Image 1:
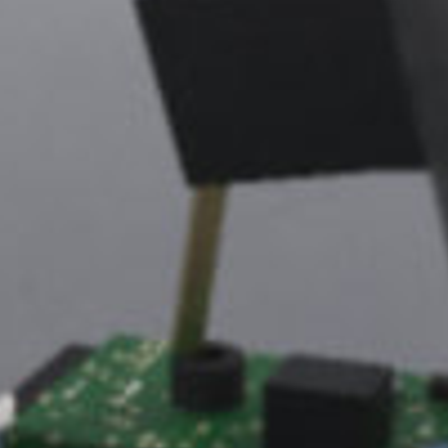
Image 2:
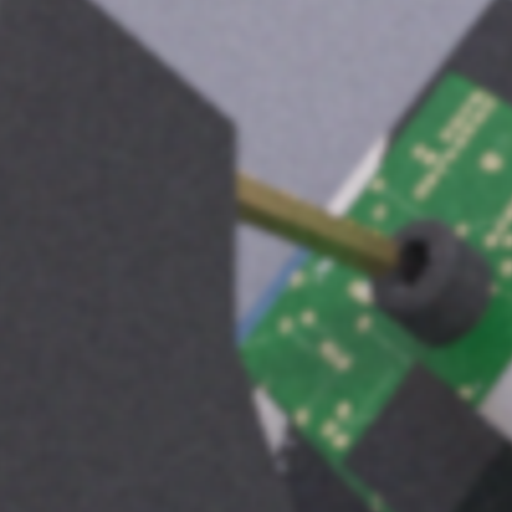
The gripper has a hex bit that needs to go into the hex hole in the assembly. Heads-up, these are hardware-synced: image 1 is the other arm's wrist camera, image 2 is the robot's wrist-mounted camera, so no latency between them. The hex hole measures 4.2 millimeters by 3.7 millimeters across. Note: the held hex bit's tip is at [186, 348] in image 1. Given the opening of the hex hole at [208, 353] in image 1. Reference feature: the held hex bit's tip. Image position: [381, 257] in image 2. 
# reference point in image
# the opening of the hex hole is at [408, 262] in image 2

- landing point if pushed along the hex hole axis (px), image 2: [386, 261]

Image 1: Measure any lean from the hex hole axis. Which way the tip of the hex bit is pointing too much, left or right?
It points too much to the left.

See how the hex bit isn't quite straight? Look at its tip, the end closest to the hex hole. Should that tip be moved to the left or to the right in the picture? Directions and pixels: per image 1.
Right
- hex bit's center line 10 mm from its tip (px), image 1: [198, 267]
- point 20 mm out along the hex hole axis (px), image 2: [222, 109]
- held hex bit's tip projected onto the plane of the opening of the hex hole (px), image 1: [186, 353]

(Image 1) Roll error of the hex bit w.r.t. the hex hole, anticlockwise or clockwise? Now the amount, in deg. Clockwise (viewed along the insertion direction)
Can't tell exactly from this view: somewhere between 34° clockwise and 2° clockwise. A closer look or another angle would help.
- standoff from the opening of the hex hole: 0.5 mm

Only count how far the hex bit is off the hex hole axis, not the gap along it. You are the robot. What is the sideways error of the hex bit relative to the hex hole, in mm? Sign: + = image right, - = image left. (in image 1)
-2.2 mm

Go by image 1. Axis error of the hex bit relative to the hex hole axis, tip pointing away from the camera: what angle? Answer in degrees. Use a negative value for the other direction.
+14

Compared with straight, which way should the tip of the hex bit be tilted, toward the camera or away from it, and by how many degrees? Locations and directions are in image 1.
Toward the camera, 14°

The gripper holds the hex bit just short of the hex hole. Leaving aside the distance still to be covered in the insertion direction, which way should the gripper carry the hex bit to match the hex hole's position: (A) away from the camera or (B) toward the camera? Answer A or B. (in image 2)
B

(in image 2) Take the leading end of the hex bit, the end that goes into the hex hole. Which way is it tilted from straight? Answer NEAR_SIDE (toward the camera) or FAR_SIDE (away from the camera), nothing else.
FAR_SIDE

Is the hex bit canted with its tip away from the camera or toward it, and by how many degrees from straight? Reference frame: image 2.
Tip away from the camera, 12°
